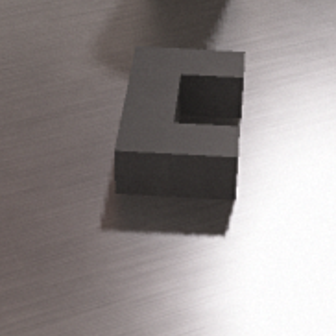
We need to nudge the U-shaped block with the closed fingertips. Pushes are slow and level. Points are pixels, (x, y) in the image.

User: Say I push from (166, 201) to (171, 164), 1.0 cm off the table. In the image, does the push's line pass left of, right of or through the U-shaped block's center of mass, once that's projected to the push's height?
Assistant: Through it

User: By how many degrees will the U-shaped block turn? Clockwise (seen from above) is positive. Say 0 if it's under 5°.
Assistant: 0
